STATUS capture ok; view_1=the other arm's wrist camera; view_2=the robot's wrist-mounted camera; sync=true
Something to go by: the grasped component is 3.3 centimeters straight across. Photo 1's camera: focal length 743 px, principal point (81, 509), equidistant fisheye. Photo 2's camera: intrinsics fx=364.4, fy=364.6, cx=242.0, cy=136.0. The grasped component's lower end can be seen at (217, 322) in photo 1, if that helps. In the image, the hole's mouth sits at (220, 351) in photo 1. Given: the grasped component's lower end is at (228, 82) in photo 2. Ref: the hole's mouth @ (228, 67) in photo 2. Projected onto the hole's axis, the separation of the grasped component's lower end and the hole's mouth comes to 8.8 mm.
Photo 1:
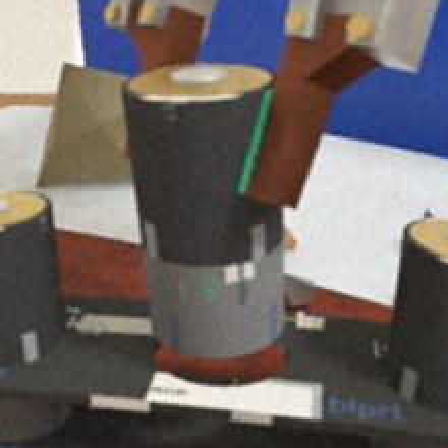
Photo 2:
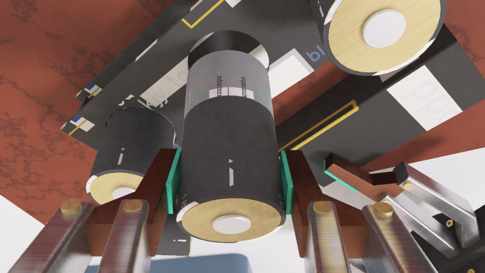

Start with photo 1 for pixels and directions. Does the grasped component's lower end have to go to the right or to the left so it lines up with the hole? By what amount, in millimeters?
0.9 mm right

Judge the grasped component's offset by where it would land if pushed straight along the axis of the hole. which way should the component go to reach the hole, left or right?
right

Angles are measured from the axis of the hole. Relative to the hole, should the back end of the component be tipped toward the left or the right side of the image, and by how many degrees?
Toward the right side, 3.2 degrees

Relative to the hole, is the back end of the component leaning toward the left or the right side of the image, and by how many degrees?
Toward the left side, 3.2 degrees

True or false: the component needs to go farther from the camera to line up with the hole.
True

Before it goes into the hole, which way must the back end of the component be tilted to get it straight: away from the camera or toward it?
The back end must be tilted 4.7° away from the camera.

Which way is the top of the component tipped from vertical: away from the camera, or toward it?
toward
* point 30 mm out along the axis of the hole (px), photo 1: (221, 241)
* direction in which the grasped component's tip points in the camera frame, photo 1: [0.15, 0.70, 0.70]
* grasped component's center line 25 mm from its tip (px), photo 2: (229, 130)
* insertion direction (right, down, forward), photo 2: [-0.02, -0.72, 0.69]
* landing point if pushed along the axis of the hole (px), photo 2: (228, 69)
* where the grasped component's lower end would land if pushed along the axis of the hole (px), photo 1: (216, 352)

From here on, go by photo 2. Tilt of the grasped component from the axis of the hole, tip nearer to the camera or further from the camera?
nearer

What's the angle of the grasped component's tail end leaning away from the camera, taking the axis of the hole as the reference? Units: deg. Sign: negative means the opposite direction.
5.5
